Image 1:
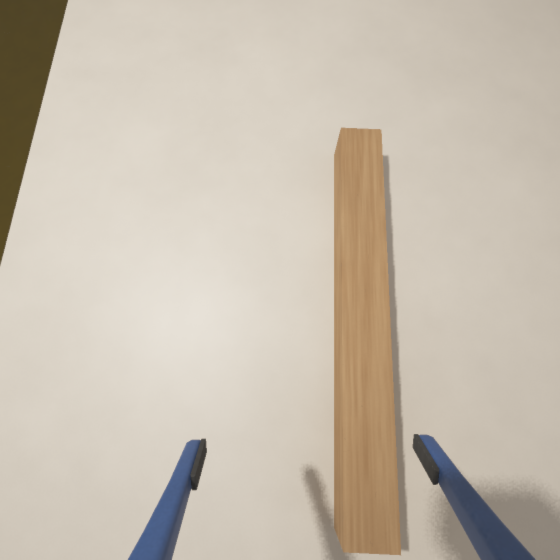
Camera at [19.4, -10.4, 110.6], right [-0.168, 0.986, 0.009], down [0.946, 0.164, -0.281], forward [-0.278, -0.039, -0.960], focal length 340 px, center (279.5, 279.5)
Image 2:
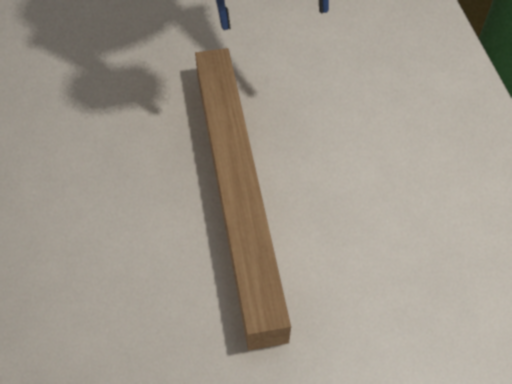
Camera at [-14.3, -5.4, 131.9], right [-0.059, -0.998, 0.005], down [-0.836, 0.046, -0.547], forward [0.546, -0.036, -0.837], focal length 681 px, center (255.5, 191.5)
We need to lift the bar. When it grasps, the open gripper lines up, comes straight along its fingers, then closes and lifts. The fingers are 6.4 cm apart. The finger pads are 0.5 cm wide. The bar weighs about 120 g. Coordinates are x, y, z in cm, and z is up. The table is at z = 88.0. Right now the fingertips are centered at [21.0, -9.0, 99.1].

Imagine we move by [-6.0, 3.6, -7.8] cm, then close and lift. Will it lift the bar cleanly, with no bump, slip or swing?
No.

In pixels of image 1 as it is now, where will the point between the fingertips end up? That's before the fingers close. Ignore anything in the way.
[373, 317]
